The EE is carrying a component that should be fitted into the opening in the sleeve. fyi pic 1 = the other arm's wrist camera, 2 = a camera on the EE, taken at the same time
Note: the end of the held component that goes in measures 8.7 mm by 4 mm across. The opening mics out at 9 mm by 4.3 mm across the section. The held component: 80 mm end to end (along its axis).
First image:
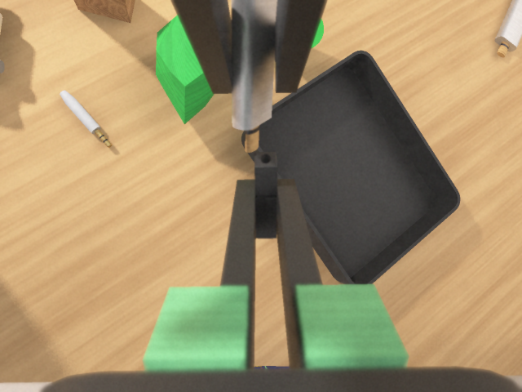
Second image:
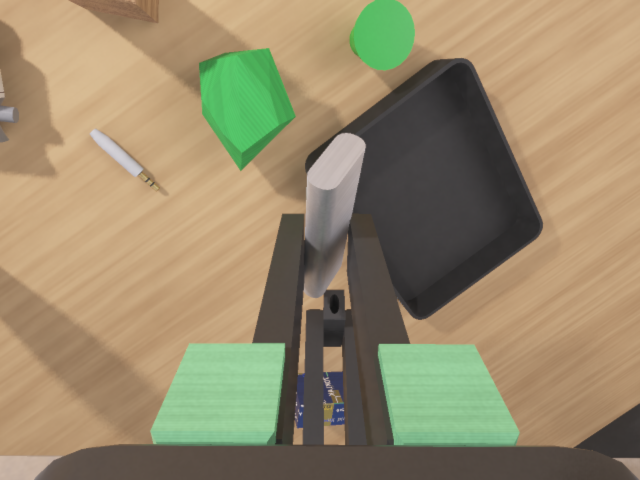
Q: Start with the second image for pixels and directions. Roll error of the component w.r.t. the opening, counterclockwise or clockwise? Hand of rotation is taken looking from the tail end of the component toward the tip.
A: clockwise

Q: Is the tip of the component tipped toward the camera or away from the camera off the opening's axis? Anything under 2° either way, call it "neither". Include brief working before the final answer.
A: Tip at [321, 288]
50 mm back along its center line: [329, 223]
If it were straight, that would be at [321, 220]
The difference has a component of 2.3 px toward the camera
At about 2.5 px/mm, that's 2.3 / 2.5 = 0.9 mm
Its tail end leans asin(0.9 / 50) = 1° that way, so its tip points away from the camera
Final answer: neither

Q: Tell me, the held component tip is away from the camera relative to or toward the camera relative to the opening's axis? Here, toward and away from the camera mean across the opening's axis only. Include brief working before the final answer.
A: The second image: tip at [321, 288], opening at [334, 303]
The first image: tip at [251, 149], opening at [265, 158]
Let g be the gap along the axis, d the offset away from the second image's camera, and s the offset to the right in the second image
s ≈ -6.0 mm
In the second image it looks 6.2 mm out along the axis: 0.41 g + 0.91 d + 0.04 s = 6.2
In the first image it looks 4.0 mm out along the axis: 0.9 g + 0.43 d - 0.01 s = 4.0
Solving: g = 1.3 mm, d = 6.5 mm
Final answer: away

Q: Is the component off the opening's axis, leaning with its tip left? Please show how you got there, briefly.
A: Tip at [321, 288]
50 mm back along its center line: [329, 223]
If it were straight, that would be at [321, 220]
The difference has a component of 7.5 px right
At about 3.06 px/mm, that's 7.5 / 3.06 = 2.5 mm
Its tail end leans asin(2.5 / 50) = 3° that way, so its tip points left
Final answer: yes

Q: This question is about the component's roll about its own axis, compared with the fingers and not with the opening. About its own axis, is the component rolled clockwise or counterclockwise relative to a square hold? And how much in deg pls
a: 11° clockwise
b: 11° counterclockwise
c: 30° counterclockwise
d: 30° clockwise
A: d
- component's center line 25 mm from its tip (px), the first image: [253, 89]
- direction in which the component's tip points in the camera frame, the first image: [-0.04, 0.84, 0.54]
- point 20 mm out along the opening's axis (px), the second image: [336, 282]
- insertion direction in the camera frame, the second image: [0.00, 0.54, 0.84]
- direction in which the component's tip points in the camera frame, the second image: [-0.05, 0.52, 0.85]
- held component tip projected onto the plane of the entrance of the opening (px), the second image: [321, 289]
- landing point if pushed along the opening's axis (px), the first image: [252, 152]

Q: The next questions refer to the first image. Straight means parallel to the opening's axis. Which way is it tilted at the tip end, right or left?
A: left

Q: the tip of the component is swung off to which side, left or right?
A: left
